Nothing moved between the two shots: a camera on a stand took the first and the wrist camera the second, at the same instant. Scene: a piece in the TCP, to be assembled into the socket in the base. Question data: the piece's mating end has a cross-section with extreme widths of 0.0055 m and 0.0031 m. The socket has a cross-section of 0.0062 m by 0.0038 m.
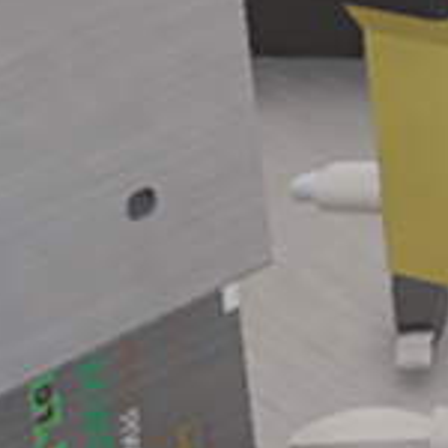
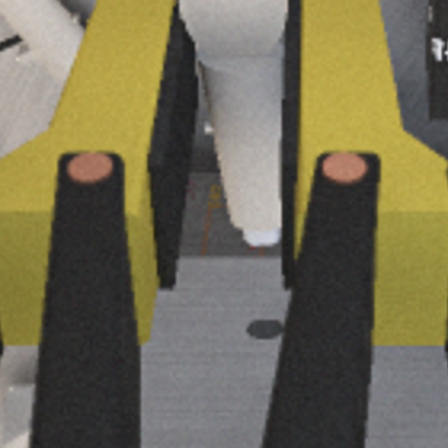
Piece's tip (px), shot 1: [301, 187]
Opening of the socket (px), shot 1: [141, 204]
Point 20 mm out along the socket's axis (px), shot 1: [263, 216]
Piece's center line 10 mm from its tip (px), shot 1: [364, 189]
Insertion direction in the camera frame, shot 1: [-0.83, -0.04, 0.55]
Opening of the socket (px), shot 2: [265, 329]
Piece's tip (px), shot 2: [262, 238]
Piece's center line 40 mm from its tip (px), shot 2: [239, 44]
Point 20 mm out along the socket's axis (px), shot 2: [256, 249]
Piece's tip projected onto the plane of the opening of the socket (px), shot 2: [275, 354]
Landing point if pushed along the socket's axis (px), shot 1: [127, 170]
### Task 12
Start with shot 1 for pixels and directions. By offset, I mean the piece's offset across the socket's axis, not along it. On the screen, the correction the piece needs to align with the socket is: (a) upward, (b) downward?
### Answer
(b) downward
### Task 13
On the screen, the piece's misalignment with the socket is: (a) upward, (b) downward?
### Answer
(a) upward
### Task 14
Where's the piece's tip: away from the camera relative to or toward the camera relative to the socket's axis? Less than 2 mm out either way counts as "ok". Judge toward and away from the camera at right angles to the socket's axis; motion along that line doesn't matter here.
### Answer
Toward
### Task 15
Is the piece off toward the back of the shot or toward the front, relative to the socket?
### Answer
Toward the front
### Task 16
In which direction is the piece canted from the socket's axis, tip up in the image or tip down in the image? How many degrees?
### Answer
Down, 3°
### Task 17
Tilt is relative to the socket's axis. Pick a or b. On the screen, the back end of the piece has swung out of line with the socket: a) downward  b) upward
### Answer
b
